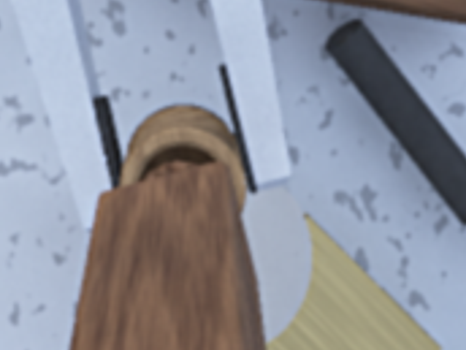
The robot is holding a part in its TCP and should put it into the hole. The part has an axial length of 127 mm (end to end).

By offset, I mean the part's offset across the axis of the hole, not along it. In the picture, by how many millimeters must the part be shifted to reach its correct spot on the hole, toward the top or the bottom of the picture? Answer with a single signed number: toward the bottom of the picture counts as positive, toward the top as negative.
+3 mm
